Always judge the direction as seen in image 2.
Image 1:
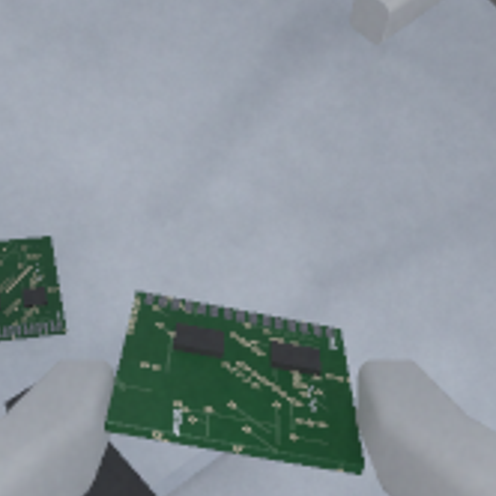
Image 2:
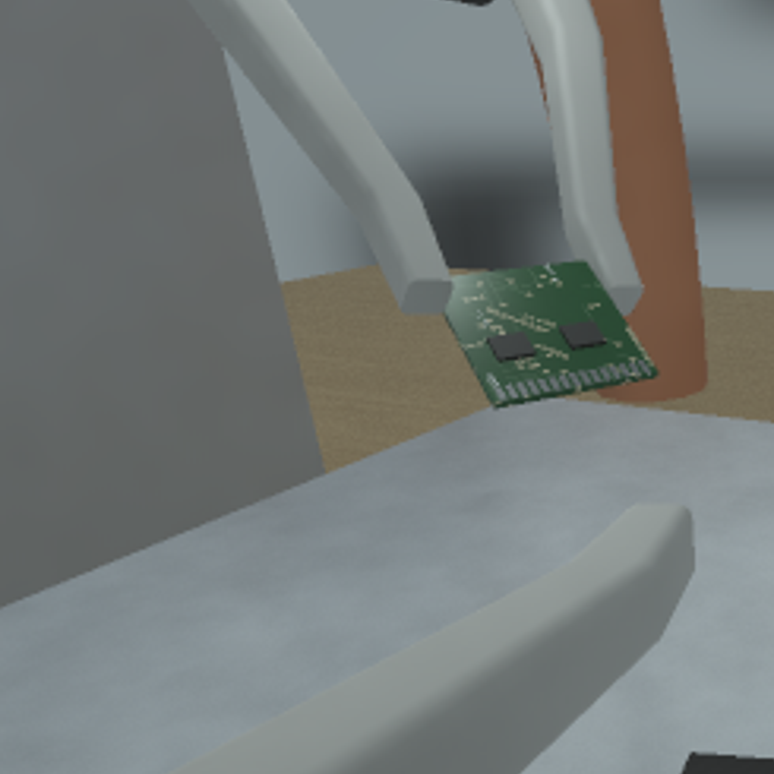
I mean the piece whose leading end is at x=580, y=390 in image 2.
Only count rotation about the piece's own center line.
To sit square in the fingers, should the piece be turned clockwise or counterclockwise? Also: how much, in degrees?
clockwise, 11°

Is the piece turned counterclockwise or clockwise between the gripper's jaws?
counterclockwise

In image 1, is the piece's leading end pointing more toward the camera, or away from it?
away
